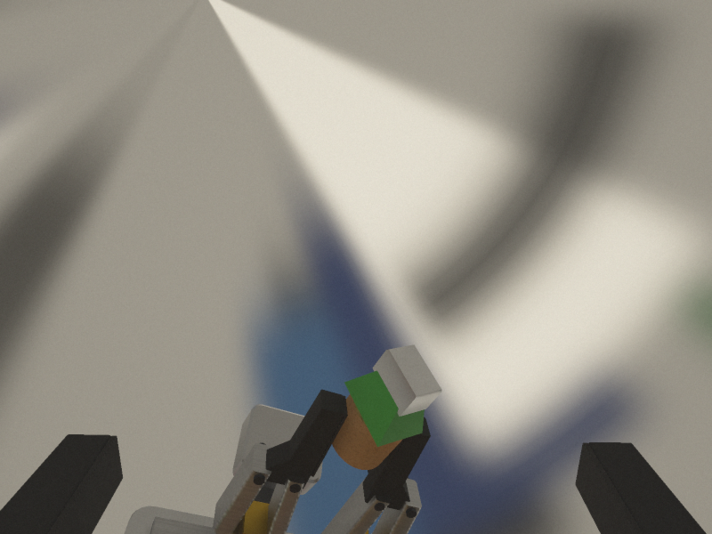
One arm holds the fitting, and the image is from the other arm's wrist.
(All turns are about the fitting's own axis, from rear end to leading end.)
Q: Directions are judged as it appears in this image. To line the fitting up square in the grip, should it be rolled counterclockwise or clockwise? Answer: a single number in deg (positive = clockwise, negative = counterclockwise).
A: 29.4
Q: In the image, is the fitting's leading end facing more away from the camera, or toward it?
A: toward
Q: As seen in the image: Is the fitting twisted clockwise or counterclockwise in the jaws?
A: counterclockwise
